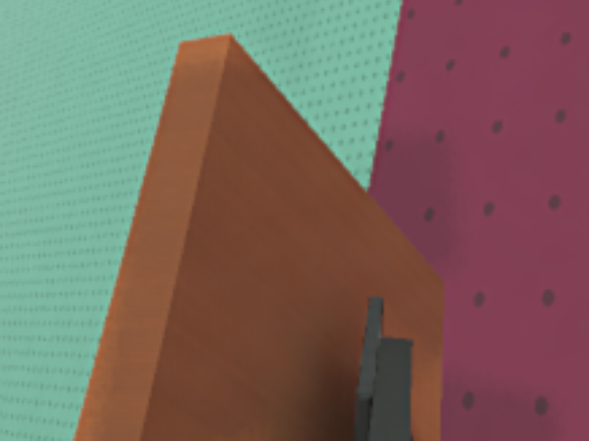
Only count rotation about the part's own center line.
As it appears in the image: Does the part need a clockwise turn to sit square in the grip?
yes

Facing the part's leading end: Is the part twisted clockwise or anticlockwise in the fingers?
clockwise

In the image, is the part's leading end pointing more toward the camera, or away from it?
away

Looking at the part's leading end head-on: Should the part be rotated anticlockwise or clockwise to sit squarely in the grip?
anticlockwise

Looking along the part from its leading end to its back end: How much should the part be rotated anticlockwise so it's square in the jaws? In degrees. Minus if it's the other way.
+23
